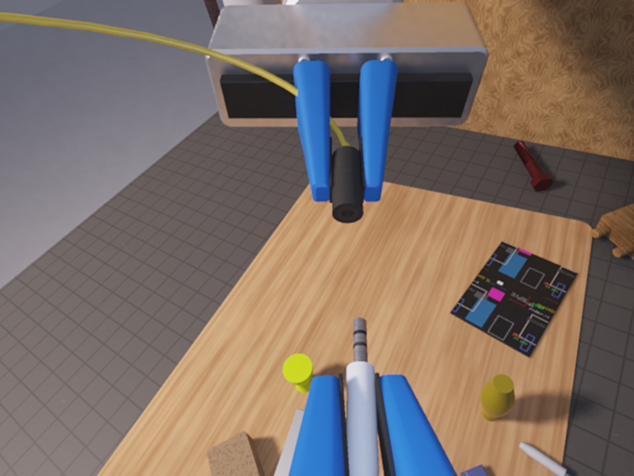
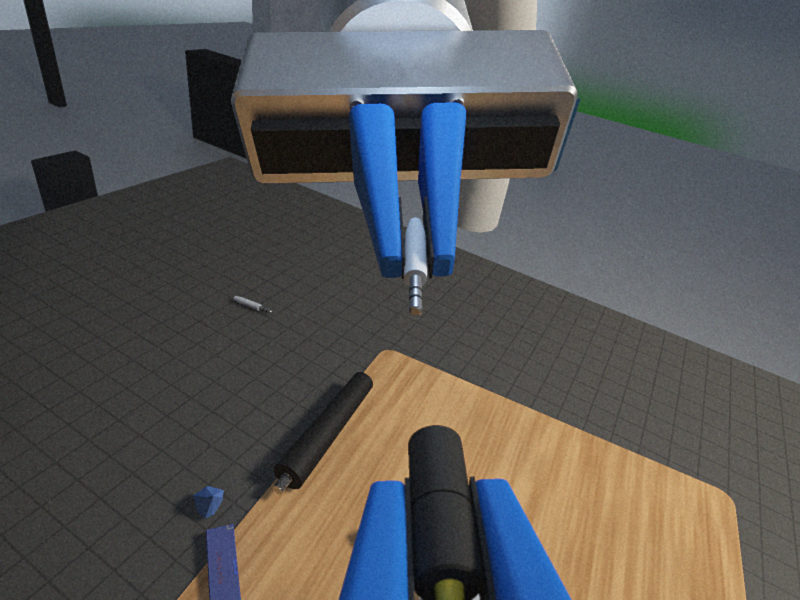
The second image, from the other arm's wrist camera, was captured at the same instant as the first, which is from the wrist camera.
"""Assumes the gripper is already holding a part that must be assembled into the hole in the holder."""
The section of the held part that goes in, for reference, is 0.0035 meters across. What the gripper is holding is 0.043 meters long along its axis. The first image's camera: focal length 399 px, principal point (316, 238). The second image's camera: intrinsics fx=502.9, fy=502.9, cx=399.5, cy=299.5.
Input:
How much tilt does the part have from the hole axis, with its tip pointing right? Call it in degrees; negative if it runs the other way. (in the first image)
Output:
1.3

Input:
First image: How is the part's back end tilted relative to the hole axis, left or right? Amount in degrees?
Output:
Left, 1.3°

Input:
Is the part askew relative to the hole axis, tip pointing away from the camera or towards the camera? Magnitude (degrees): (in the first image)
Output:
Away, 11.0°

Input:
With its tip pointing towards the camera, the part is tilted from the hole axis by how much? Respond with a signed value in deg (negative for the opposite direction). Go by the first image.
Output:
-11.0

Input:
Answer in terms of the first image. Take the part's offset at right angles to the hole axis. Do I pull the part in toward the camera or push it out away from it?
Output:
Push it out away from the camera, 5.4 mm.

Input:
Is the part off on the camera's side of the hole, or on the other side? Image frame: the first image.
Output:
the camera's side

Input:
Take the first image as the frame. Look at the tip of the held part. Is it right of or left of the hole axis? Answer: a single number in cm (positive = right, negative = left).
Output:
0.25

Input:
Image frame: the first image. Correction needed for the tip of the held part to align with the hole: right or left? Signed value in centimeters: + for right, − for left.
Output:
-0.25
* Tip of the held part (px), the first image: (359, 320)
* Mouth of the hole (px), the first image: (347, 213)
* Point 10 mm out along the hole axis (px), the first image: (348, 237)
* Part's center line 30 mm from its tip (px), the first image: (361, 439)
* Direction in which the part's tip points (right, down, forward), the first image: [0.06, -0.68, 0.73]
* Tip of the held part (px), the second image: (415, 312)
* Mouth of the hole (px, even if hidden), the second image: (434, 444)
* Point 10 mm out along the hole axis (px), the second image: (431, 409)
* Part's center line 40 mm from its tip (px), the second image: (415, 228)
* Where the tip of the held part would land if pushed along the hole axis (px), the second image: (424, 424)
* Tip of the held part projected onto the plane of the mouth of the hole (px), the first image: (354, 202)
